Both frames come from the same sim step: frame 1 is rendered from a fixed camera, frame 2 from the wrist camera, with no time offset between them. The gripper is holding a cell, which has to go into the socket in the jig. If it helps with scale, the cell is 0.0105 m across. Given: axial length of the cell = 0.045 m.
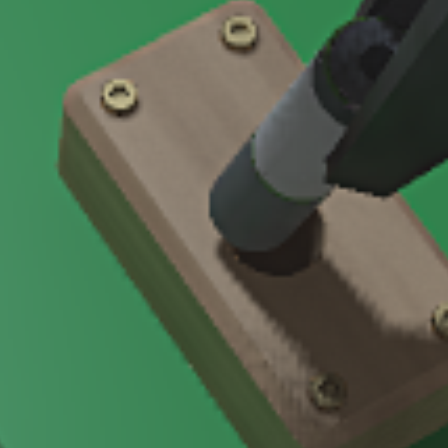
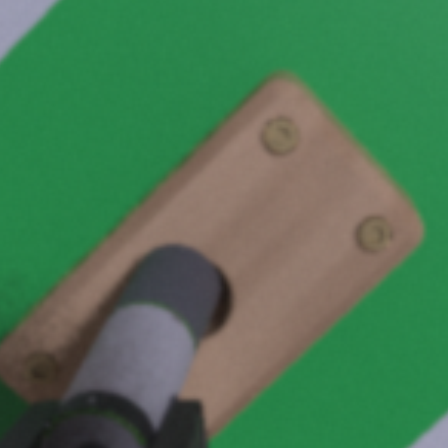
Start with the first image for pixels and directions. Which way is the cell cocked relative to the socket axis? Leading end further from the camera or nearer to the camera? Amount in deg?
further, 6.2°

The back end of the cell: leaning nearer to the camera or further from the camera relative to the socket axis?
nearer
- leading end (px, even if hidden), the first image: (252, 208)
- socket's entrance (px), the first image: (276, 229)
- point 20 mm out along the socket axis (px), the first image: (299, 144)
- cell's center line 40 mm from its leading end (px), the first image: (363, 80)
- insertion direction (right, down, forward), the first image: [-0.02, 0.36, 0.93]
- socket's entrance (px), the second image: (187, 299)
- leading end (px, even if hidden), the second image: (178, 282)
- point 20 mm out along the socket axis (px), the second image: (174, 338)
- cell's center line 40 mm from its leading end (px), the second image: (104, 437)
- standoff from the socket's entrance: 4.8 mm
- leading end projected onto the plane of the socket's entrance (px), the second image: (181, 274)
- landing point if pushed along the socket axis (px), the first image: (247, 227)
